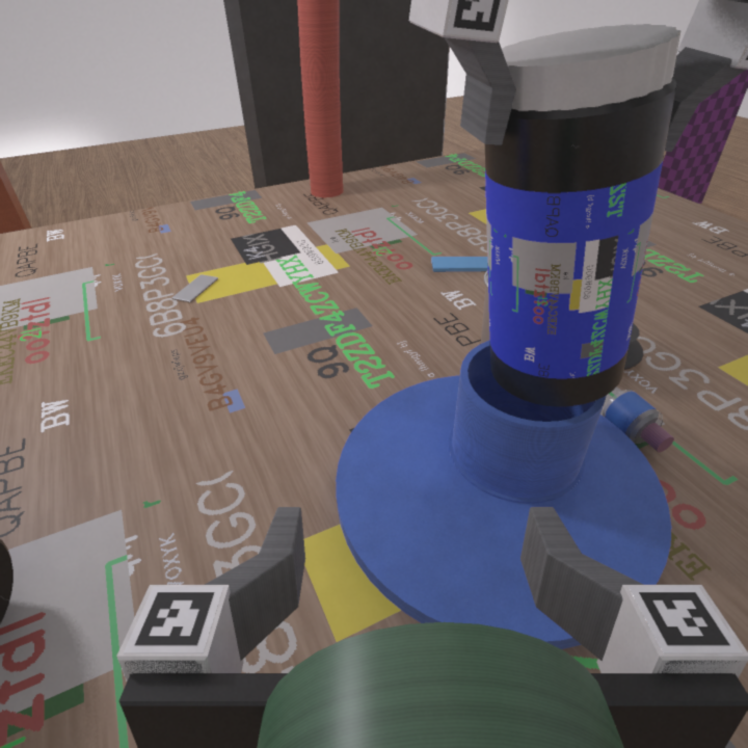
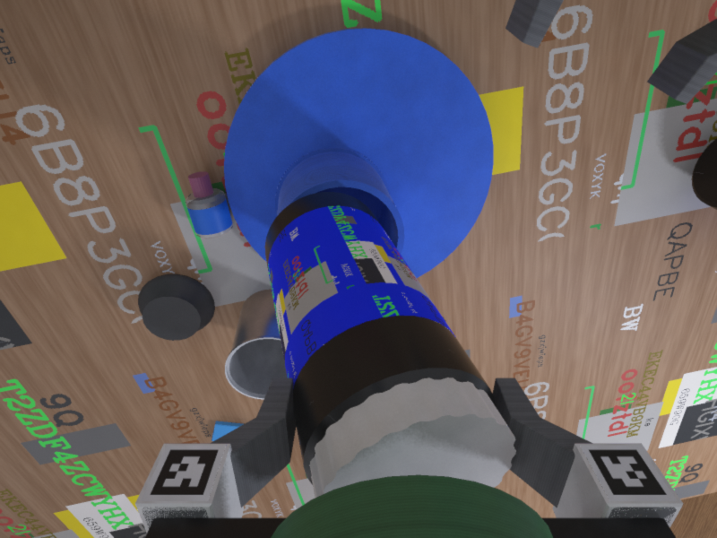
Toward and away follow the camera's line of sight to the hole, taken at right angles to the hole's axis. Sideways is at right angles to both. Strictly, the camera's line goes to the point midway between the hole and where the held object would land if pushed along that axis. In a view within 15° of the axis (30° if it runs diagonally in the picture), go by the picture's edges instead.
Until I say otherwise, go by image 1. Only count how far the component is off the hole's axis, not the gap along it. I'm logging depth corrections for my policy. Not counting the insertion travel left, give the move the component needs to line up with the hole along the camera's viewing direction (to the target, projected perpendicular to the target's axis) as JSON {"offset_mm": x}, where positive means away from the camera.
{"offset_mm": -4.2}
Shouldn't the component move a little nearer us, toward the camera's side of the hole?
Yes
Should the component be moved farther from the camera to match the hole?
No
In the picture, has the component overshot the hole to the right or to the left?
It has overshot to the right.
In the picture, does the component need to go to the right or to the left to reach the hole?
It needs to go to the left.
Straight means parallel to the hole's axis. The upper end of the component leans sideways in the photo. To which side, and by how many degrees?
Left, 7.9°
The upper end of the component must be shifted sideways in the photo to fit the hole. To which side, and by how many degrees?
Right, 7.9°
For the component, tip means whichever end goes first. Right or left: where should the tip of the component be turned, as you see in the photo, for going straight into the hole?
left
